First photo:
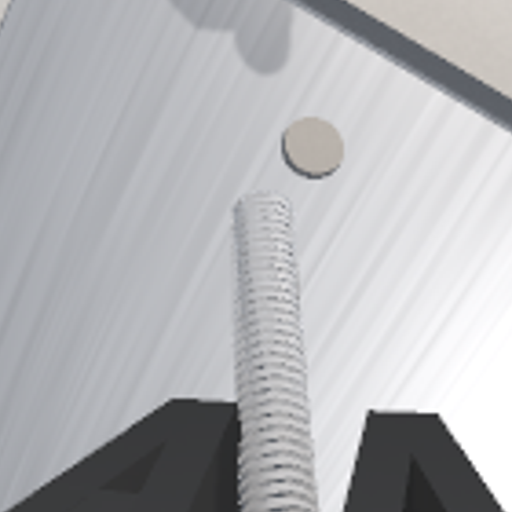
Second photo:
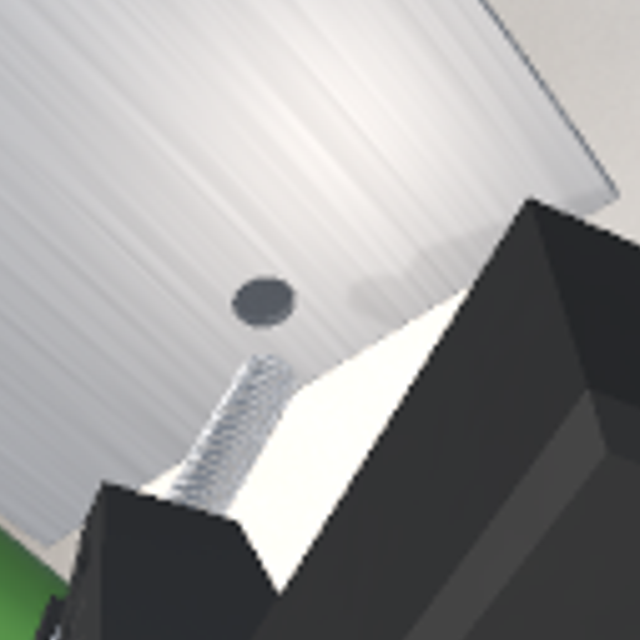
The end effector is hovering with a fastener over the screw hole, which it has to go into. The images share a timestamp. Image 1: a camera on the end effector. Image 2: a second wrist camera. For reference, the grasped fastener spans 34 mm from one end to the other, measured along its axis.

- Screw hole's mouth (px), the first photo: (312, 148)
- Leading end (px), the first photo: (262, 211)
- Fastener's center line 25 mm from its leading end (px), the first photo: (277, 485)
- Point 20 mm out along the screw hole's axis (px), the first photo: (259, 227)
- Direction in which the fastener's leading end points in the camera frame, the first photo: [-0.19, -0.65, 0.74]
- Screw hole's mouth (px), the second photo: (264, 302)
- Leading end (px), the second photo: (271, 375)
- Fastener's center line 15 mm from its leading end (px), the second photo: (200, 497)
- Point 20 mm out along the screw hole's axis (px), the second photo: (286, 446)
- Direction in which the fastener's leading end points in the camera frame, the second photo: [0.37, -0.74, 0.56]
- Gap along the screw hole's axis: 13 mm
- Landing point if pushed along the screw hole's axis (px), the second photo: (257, 286)
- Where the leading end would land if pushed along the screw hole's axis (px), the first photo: (296, 161)

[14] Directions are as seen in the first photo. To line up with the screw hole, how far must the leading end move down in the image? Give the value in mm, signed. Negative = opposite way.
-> -1

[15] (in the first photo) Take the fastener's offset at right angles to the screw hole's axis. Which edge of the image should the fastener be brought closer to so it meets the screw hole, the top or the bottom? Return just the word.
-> top

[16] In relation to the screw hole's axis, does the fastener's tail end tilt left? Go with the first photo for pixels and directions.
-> No

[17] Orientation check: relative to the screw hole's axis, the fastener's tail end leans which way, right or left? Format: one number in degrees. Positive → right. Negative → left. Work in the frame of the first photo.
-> 12

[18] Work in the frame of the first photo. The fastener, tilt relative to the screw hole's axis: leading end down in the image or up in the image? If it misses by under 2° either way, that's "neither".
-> Up

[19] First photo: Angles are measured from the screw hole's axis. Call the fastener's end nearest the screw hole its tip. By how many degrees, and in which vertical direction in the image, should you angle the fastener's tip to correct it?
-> 23° down

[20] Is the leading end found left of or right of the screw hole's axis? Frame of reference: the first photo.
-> Left
